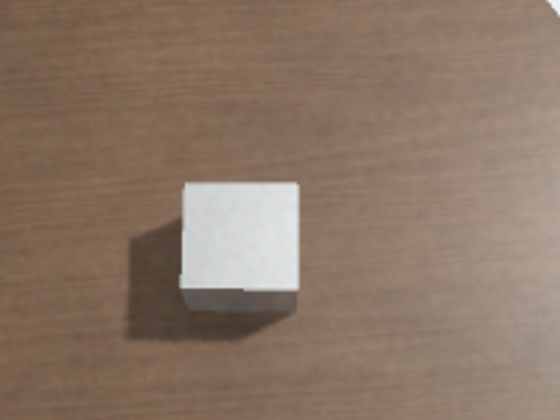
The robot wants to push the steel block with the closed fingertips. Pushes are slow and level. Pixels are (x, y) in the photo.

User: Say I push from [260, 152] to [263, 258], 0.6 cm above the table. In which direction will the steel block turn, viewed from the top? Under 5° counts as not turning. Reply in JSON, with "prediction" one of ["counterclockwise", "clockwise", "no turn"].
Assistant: {"prediction": "clockwise"}
